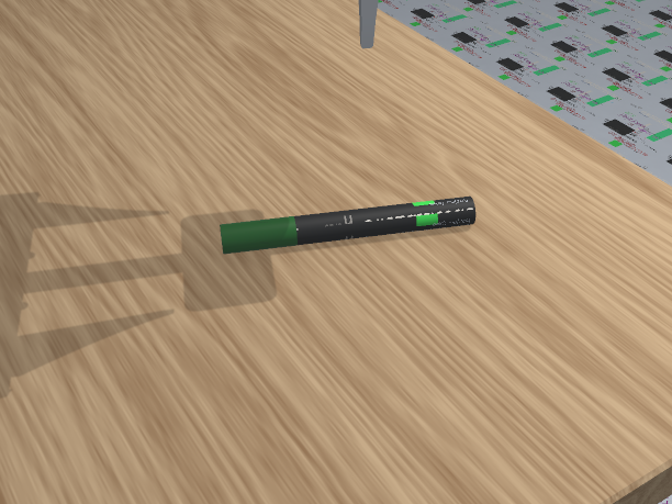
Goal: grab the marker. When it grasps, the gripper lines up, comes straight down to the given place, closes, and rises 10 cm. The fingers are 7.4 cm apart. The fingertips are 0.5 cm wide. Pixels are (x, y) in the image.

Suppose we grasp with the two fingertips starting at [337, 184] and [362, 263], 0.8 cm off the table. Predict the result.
It's held firmly, and lifts cleanly.
